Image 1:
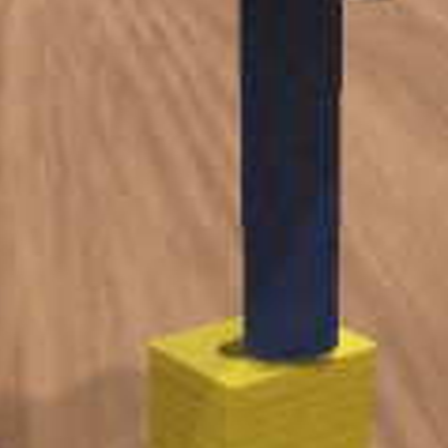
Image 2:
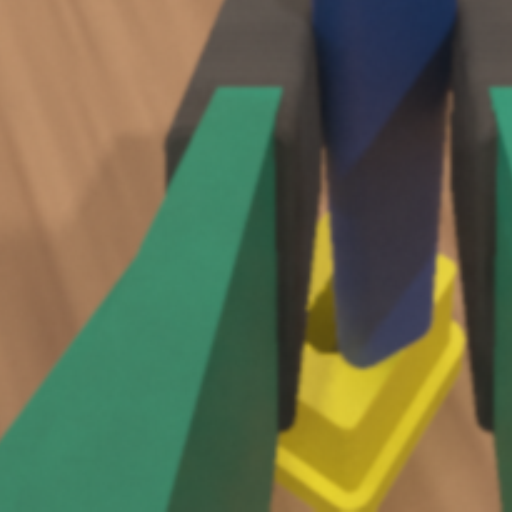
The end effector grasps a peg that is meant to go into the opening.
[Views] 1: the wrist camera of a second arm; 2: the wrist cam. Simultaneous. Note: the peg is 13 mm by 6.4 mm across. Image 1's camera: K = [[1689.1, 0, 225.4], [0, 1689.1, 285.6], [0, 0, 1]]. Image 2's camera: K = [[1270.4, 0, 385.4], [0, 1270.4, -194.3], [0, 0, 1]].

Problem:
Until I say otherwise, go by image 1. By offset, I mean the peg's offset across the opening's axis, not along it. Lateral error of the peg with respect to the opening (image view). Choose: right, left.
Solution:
Right
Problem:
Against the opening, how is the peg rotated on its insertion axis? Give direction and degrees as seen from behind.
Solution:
Clockwise 27°
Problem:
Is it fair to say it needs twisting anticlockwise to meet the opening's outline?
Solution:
Yes
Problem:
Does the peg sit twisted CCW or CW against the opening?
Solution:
It sits twisted 27° CW.
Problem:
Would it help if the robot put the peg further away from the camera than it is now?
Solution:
Yes
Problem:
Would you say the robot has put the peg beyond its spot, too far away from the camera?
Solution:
No
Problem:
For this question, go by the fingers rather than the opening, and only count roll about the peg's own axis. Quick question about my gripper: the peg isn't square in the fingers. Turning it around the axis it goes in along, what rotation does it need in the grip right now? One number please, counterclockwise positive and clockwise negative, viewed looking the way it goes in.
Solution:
-30°
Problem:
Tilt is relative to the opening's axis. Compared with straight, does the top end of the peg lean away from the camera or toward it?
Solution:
toward
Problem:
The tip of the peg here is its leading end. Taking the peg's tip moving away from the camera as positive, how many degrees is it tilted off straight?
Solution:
6°
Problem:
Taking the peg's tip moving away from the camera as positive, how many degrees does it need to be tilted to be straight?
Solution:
-6°
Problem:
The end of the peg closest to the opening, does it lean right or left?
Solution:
It leans right.
